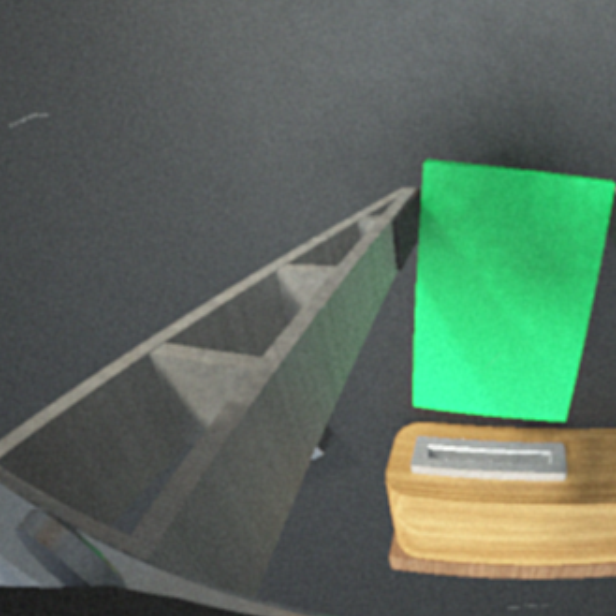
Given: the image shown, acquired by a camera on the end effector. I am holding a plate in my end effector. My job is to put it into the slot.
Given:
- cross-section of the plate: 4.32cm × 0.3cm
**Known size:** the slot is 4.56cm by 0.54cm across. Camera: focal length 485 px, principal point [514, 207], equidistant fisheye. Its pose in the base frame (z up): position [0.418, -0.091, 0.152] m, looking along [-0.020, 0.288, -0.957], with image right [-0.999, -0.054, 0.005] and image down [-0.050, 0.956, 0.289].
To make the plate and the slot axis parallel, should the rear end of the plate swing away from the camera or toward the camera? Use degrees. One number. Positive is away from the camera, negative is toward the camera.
1
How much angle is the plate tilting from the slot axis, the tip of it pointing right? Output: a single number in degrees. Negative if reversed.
-4
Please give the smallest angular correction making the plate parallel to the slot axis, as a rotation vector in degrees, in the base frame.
[1, 0, 4]
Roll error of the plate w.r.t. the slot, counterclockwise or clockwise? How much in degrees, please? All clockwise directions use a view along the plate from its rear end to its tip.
0 degrees
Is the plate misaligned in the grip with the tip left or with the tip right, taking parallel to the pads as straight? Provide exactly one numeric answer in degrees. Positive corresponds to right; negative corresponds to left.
-7
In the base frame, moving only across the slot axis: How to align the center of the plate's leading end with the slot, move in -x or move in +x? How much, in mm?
-x, 0.1 mm
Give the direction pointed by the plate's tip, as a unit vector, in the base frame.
[0.07, 1.00, -0.01]
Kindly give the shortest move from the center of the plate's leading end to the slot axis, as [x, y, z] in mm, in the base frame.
[-0.1, 0.0, -22.8]
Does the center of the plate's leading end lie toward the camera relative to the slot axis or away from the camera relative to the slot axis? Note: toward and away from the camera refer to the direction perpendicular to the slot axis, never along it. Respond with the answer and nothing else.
toward
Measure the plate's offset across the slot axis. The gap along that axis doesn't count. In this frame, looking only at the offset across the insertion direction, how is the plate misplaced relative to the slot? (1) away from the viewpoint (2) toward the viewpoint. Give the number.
2
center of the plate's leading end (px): [489, 411]
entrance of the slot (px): [489, 455]
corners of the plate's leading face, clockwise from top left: [415, 399], [564, 414], [564, 421], [413, 406]
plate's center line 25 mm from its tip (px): [498, 340]
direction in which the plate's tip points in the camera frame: [-0.12, 0.95, 0.30]
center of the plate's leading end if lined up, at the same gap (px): [492, 366]
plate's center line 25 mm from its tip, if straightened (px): [492, 339]
